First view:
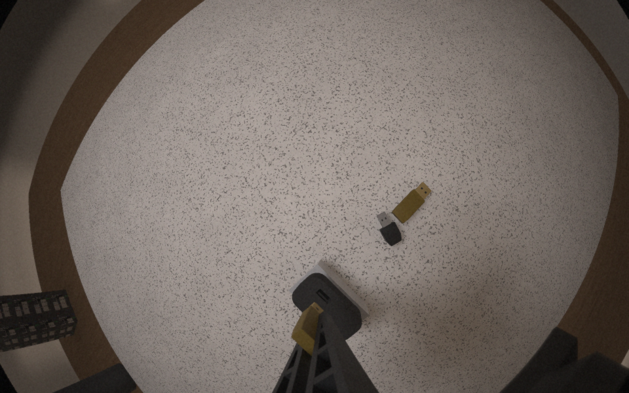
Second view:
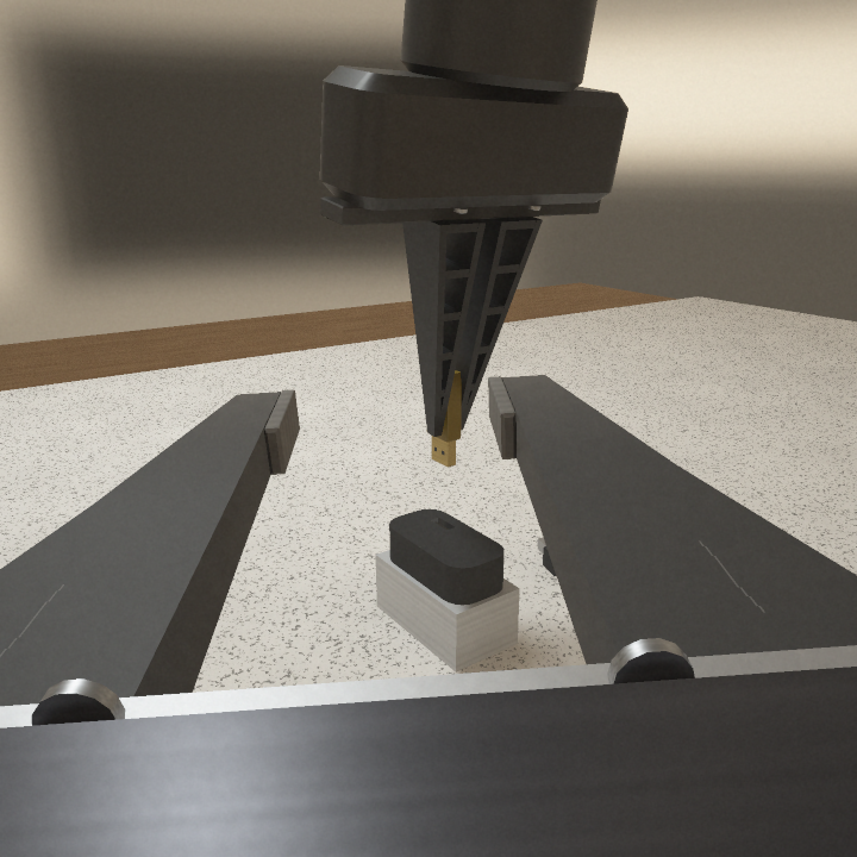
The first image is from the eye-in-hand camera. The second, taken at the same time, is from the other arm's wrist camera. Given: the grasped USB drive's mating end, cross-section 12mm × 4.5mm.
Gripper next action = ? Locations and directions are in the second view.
It's lined up and straight, so guide it straight in.

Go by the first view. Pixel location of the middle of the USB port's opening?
[323, 296]

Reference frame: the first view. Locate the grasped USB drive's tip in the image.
[319, 310]

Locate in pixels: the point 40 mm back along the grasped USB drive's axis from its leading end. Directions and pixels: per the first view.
[308, 342]

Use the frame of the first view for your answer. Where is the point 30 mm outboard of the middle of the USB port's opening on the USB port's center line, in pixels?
[318, 311]

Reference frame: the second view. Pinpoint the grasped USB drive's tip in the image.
[443, 462]

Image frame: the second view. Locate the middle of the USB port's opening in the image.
[443, 523]

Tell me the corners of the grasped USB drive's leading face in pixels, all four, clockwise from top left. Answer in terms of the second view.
[431, 459], [439, 457], [456, 465], [447, 467]

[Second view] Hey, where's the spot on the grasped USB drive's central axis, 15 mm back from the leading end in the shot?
[443, 429]

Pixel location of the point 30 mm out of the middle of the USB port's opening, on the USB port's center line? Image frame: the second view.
[443, 460]

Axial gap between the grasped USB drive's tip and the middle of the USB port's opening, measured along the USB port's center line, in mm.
29.3 mm

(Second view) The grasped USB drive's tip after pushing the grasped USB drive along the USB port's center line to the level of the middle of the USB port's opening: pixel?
[443, 523]

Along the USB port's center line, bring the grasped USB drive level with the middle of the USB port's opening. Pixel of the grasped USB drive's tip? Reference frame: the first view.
[323, 296]
